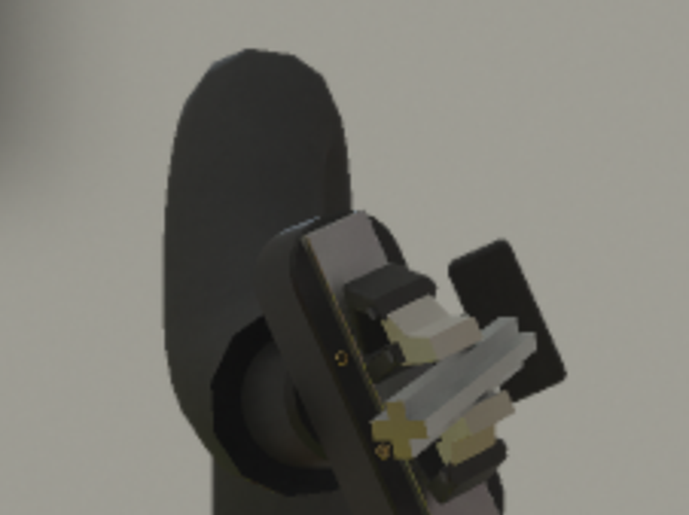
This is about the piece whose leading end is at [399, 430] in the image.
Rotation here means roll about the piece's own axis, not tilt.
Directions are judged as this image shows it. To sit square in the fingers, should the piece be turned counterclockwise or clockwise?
counterclockwise
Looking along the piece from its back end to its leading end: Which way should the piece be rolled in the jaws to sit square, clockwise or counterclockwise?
clockwise
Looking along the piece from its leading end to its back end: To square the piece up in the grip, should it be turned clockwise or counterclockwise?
counterclockwise
